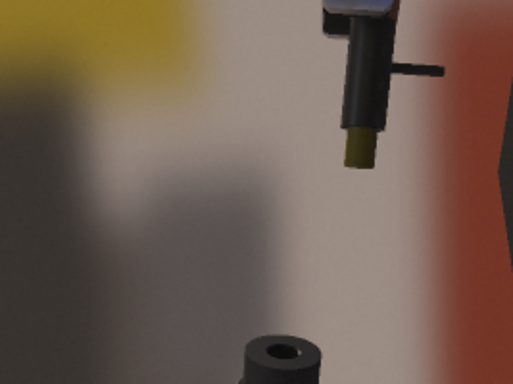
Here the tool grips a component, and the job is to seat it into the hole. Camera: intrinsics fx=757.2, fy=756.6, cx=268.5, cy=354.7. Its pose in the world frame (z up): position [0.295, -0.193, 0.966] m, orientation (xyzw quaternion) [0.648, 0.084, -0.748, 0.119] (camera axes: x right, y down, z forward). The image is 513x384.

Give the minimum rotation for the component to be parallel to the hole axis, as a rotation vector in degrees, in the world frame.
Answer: [-1, -2, -16]
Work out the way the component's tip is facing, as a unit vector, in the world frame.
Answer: [0.12, -0.98, 0.14]
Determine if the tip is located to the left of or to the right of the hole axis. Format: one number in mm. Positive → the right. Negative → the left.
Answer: +8.3
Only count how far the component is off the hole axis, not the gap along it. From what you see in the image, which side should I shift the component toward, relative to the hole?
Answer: The left
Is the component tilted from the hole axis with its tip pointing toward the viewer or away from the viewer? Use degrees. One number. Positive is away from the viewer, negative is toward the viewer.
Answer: -16.3
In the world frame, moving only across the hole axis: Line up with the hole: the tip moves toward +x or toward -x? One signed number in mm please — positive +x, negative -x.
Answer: +13.1
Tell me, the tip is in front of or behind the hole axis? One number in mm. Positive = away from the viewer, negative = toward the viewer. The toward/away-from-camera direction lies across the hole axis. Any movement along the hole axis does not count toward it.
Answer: +12.9
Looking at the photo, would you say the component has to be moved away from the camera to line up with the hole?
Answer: No
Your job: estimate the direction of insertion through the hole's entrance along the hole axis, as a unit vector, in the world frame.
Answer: [-0.16, -0.97, 0.16]
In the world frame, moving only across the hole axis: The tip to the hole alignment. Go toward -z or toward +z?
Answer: +z
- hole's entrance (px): [283, 351]
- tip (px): [358, 167]
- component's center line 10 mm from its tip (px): [365, 97]
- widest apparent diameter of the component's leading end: 30 px
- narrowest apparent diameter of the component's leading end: 2 px
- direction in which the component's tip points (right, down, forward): [-0.08, 0.98, 0.18]
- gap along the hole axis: 25.0 mm
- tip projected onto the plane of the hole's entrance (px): [340, 321]
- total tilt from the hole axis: 16.3 deg
